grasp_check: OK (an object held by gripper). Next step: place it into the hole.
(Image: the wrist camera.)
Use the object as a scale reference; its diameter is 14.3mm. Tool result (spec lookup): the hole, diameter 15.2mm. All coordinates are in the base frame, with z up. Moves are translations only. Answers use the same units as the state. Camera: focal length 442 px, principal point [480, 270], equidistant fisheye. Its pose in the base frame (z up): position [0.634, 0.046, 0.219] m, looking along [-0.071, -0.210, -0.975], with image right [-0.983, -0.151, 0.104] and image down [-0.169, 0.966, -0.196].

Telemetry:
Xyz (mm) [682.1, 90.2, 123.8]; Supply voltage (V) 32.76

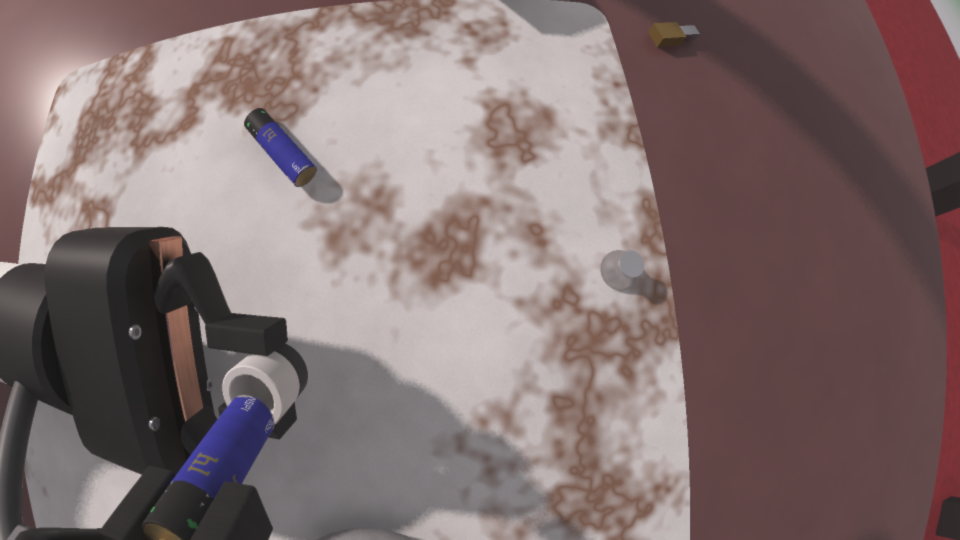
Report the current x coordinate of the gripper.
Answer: 682.1 mm

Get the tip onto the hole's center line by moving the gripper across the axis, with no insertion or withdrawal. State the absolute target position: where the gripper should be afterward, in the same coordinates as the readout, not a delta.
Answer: [686.2, 89.5, 123.9]

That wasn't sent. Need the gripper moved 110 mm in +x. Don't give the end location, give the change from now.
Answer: [110.0, 0.0, 0.0]
